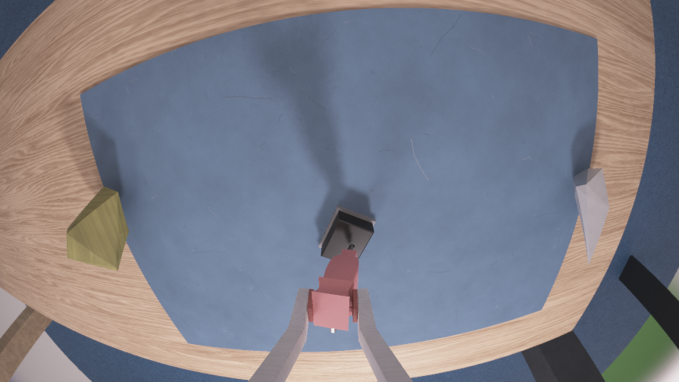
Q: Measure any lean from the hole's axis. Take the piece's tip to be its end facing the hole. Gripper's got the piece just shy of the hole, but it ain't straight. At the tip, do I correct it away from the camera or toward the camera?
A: Toward
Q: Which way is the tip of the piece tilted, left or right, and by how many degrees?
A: Right, 11 degrees
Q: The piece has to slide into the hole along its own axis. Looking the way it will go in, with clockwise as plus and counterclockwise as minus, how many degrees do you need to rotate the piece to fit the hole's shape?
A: +23°
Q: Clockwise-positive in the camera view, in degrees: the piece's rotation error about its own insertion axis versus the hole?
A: -23°
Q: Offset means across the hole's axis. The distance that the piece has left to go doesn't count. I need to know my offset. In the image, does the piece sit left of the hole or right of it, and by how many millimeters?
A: Right of it, 1.6 mm
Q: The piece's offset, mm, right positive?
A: 1.6 mm
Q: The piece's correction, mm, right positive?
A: -1.6 mm
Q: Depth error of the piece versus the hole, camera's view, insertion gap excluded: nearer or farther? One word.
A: nearer
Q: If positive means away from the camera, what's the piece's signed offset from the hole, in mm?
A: -3.6 mm
